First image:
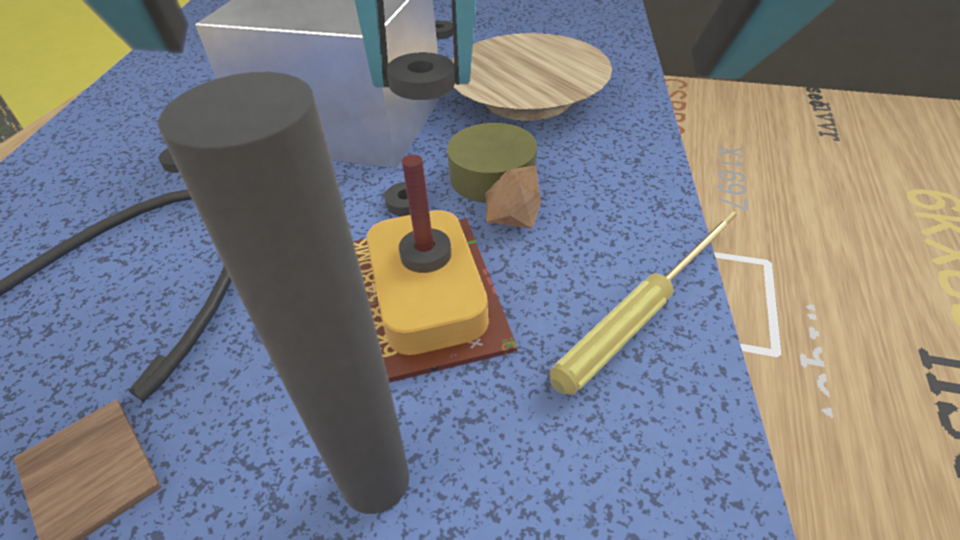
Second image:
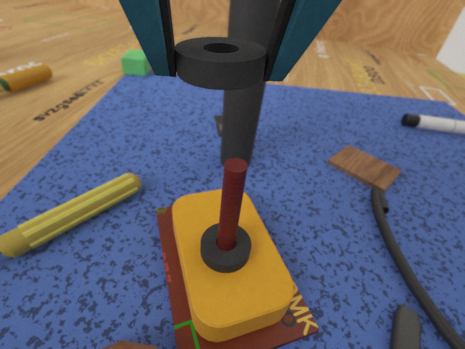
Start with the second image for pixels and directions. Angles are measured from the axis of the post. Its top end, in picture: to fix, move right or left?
right

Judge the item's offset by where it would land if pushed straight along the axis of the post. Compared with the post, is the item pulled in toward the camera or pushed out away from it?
Pulled in

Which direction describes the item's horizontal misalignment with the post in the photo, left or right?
Left

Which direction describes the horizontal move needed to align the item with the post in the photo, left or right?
Right
